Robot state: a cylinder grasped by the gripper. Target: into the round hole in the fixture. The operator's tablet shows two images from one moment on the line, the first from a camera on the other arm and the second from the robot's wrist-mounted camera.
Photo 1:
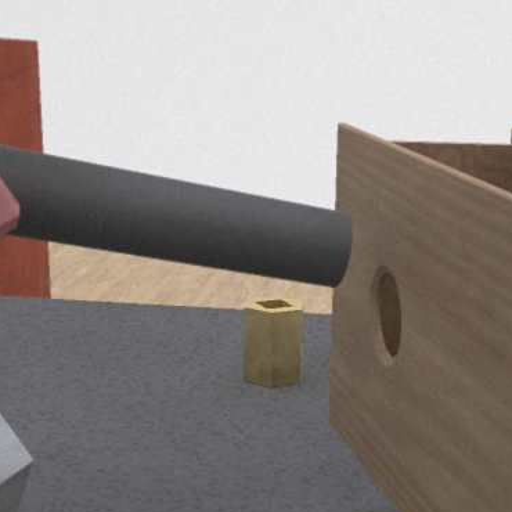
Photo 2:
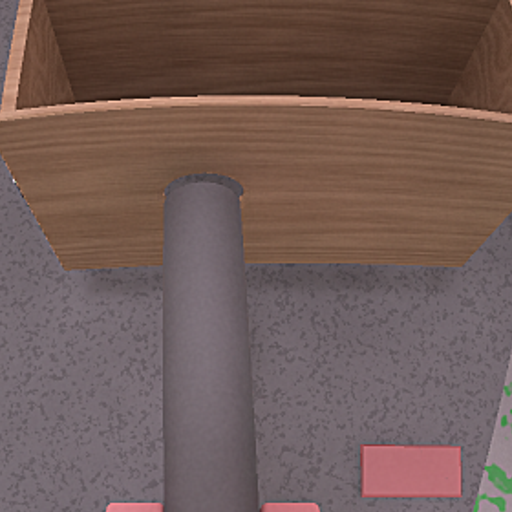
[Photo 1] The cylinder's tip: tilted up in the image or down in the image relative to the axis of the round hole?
Down
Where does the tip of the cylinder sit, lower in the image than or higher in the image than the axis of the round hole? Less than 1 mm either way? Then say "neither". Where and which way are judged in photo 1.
Higher
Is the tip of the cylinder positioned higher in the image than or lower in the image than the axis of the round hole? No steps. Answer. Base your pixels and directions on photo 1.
Higher
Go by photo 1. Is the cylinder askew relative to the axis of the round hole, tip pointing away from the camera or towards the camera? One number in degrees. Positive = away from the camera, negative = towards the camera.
+3
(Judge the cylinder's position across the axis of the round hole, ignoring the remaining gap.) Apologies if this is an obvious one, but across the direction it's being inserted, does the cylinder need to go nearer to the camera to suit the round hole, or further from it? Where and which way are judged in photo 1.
further
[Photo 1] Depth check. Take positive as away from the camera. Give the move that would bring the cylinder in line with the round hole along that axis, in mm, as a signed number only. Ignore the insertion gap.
+3.1
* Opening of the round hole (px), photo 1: (384, 315)
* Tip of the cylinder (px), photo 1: (338, 250)
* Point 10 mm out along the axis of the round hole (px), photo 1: (338, 317)
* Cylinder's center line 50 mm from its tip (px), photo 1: (76, 203)
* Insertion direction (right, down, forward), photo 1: [0.91, -0.06, 0.40]
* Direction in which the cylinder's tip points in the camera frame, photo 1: [0.88, 0.12, 0.46]
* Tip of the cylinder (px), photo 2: (202, 207)
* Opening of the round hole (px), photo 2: (203, 197)
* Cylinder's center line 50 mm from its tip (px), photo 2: (209, 445)
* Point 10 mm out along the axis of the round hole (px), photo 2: (204, 236)
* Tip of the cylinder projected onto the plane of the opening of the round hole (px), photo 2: (201, 164)
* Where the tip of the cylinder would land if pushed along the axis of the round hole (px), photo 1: (387, 249)
